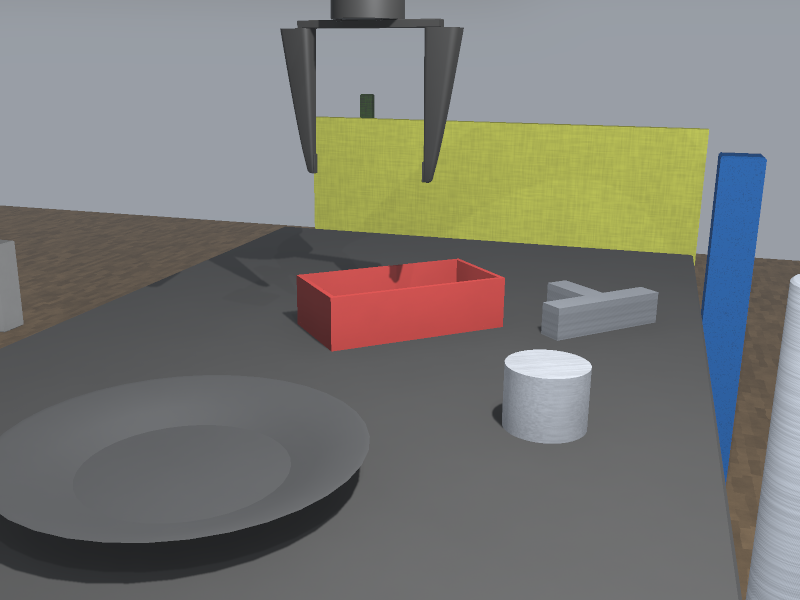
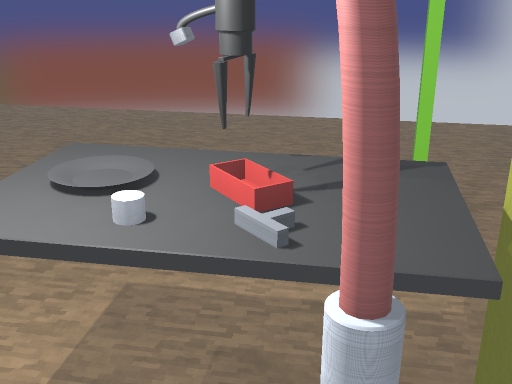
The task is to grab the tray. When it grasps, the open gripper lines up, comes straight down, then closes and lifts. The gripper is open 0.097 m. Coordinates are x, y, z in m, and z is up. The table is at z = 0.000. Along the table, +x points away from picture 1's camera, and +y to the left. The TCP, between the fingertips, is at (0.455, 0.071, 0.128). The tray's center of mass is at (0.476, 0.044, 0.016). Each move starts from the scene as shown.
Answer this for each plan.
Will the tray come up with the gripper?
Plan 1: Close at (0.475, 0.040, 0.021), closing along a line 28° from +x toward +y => Yes.
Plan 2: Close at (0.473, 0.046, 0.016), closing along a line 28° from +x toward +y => Yes.
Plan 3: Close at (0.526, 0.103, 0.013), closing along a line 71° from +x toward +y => No.
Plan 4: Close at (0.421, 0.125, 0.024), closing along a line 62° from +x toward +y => No.
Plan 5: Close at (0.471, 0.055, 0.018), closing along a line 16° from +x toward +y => Yes.
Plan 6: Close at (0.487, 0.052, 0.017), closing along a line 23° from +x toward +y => No.
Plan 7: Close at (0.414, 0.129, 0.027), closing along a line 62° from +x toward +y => No.
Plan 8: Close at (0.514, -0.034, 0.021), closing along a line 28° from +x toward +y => No.
